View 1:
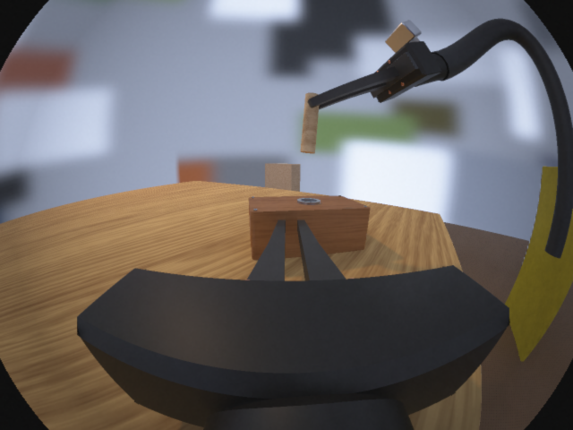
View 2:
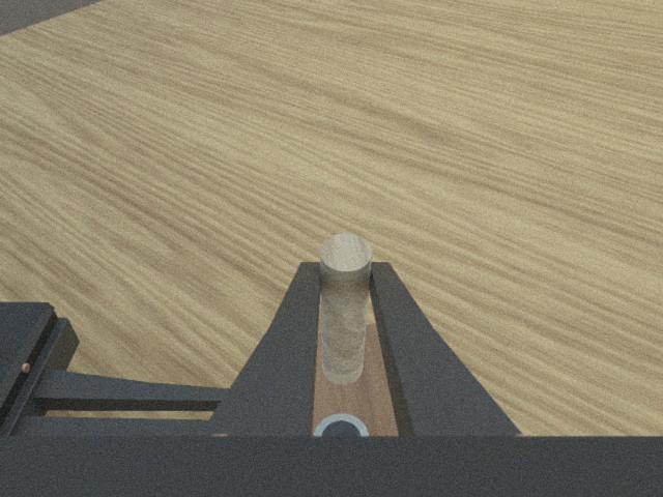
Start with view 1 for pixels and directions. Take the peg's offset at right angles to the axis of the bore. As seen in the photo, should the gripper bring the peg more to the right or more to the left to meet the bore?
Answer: It should bring it more to the right.
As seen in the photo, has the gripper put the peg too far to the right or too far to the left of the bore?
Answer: It has put it too far to the left.
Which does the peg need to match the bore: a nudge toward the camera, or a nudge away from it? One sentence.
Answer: It needs a nudge toward the camera.
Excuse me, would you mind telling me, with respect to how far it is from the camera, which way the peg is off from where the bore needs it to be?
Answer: Too far from the camera
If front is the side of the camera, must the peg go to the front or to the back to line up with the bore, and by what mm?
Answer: To the front, 2.2 mm.
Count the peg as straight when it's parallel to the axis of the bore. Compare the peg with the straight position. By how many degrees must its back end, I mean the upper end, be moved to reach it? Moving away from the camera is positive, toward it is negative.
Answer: -3°
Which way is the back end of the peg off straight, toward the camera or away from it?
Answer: Away from the camera, by 3°.
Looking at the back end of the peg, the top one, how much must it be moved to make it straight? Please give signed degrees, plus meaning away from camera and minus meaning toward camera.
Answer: -3°
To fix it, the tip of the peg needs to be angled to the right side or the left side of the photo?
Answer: It needs to be angled to the right side.
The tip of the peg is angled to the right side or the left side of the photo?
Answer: It is angled to the left side.
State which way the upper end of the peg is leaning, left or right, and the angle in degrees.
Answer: Right, 4 degrees
